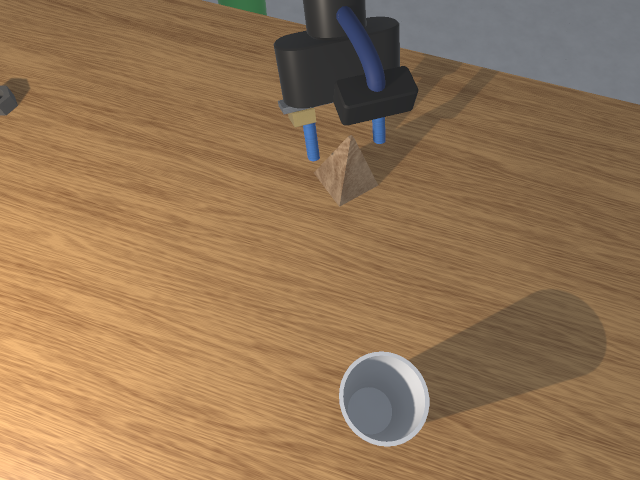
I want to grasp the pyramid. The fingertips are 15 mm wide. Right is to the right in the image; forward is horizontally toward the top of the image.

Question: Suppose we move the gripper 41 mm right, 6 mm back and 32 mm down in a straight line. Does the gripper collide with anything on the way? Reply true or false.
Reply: true
